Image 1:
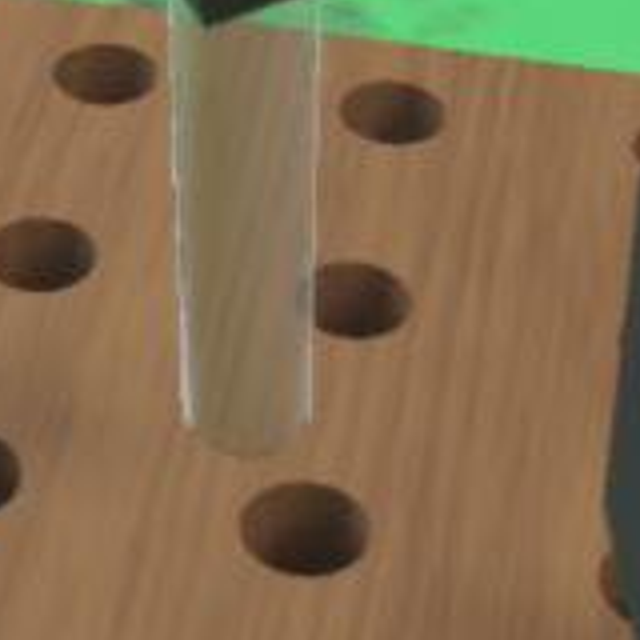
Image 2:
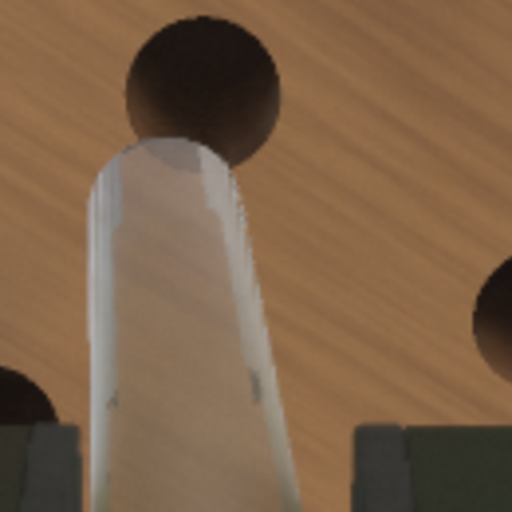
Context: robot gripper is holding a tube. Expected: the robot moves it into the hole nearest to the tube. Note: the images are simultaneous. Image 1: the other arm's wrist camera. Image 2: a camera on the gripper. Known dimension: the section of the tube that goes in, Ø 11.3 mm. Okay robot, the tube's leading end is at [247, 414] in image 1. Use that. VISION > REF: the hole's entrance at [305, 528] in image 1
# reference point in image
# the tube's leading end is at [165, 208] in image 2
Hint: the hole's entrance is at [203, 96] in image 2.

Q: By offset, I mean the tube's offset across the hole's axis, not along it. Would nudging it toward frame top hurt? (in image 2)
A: No

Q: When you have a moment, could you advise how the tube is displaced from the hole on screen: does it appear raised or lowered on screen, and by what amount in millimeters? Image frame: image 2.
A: Lowered, 5.4 mm

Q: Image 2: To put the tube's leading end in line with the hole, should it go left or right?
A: Right

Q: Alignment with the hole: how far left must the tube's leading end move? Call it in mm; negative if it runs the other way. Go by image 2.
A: -2.6

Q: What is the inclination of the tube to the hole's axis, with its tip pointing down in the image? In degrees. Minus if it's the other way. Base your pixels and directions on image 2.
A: -4.6

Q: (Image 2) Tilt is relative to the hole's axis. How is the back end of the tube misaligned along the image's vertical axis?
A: Tilted down

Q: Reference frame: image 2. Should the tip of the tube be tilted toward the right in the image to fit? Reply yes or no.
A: yes

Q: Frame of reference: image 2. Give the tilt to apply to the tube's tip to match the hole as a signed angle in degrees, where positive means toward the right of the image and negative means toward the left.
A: +3.3°
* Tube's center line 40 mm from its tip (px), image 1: [244, 66]
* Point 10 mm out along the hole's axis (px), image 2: [201, 122]
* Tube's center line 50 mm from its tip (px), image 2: [194, 499]
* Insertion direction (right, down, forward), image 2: [0.02, -0.40, 0.91]
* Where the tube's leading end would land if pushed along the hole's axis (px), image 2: [169, 165]
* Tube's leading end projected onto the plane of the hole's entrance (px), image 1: [240, 523]
